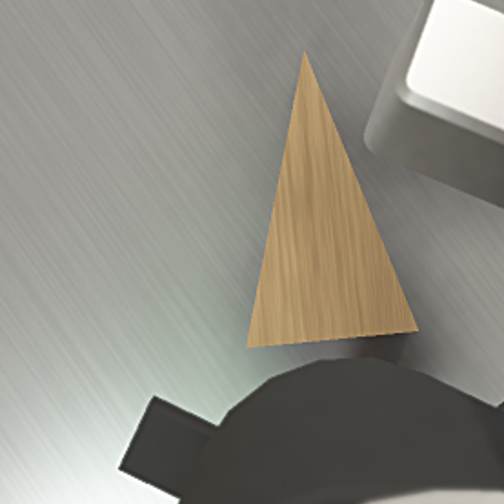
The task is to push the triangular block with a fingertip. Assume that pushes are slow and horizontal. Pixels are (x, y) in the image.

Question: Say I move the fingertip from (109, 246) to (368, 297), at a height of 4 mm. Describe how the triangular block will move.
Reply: It slides, and turns counterclockwise by about 55° (seen from above).
